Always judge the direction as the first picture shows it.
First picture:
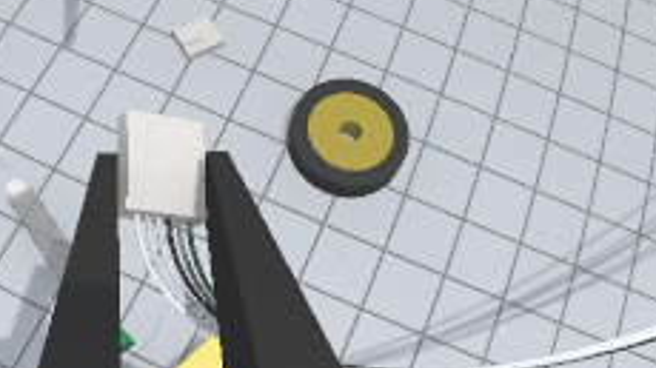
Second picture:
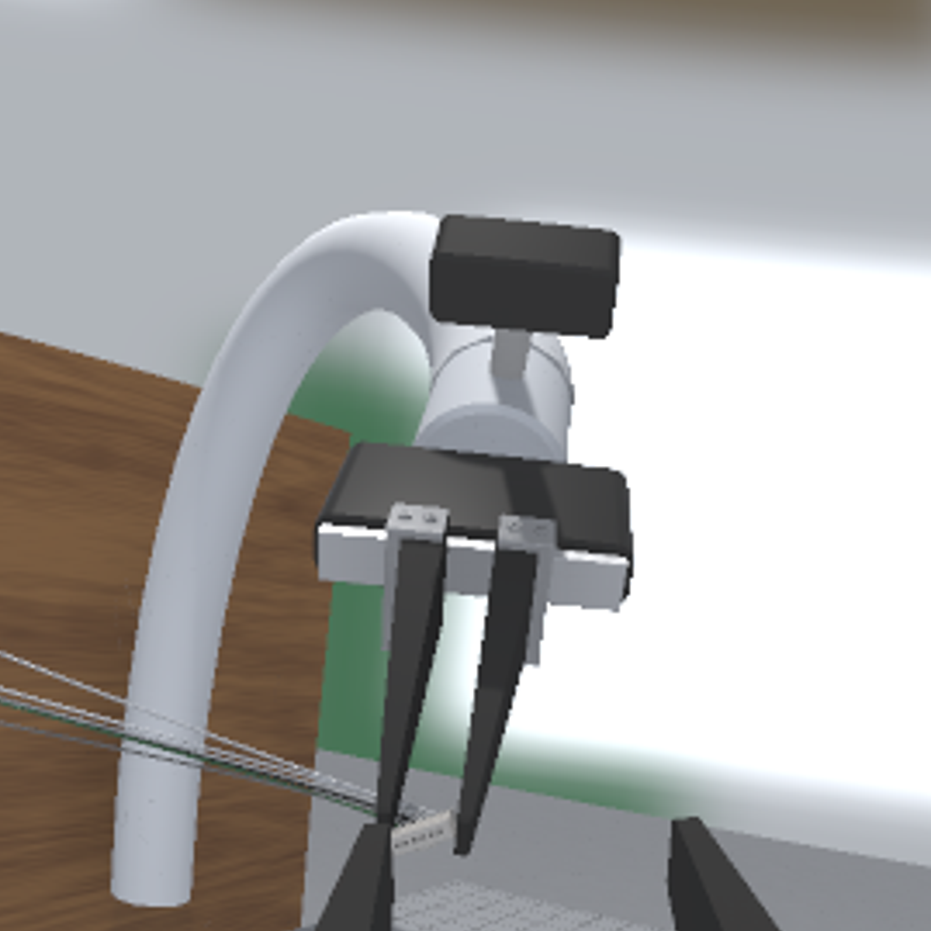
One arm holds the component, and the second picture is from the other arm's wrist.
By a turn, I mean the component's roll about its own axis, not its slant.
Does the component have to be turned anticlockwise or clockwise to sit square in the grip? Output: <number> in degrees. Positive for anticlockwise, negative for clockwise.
25
